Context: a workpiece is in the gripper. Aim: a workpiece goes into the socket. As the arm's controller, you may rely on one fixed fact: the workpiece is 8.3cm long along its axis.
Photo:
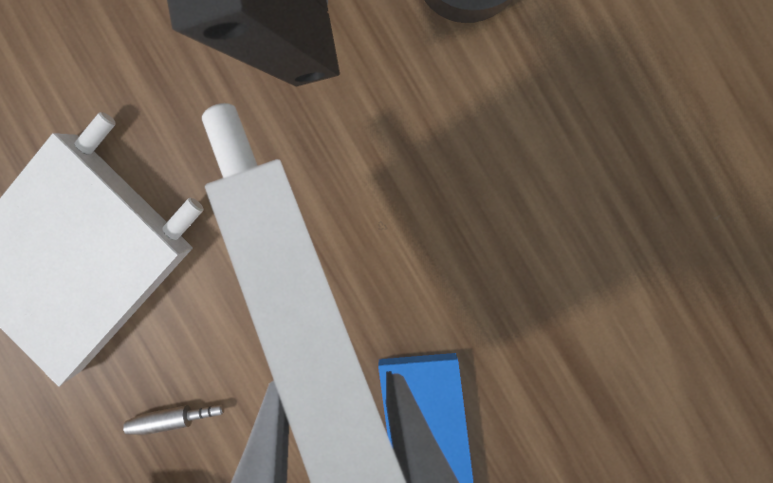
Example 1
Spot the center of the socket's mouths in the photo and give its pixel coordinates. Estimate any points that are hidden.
[275, 58]
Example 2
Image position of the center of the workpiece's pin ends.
[228, 146]
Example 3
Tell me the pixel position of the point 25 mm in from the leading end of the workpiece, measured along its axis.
[265, 247]
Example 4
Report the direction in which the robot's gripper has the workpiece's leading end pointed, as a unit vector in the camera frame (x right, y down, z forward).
[-0.37, -0.91, 0.18]
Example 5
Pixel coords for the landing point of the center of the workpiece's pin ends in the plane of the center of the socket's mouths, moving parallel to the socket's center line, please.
[216, 84]
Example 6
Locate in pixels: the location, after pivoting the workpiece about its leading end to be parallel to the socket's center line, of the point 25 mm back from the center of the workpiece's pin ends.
[247, 253]
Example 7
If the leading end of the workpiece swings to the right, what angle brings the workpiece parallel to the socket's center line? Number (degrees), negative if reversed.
+10
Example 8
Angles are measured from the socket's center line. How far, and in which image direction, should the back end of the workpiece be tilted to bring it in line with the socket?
10° to the left
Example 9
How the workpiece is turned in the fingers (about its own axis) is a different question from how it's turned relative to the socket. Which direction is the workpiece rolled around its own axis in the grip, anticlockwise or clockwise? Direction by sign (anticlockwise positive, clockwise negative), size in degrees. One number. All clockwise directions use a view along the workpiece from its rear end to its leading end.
-6
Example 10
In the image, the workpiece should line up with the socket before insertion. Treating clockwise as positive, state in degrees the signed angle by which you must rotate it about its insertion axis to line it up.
-26°
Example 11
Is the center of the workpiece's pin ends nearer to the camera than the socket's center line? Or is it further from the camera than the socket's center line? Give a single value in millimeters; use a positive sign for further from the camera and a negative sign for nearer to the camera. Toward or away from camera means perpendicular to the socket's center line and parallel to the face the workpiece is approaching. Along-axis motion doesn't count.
+13
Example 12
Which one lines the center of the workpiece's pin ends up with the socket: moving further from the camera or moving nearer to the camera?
Nearer
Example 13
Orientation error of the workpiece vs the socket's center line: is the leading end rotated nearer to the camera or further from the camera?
Further
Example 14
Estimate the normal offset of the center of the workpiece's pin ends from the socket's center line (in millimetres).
19
